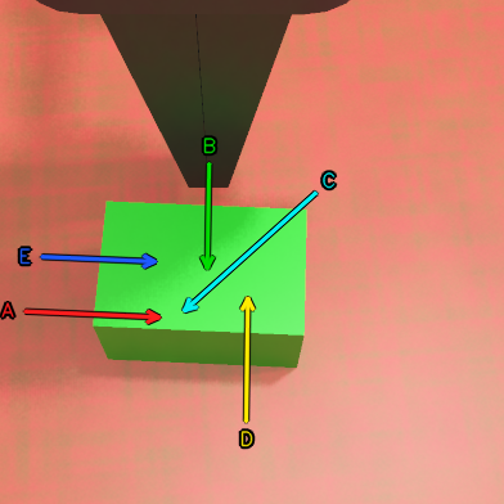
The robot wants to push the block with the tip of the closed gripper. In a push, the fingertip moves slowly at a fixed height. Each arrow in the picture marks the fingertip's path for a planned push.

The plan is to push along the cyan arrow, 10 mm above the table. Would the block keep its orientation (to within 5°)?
No.
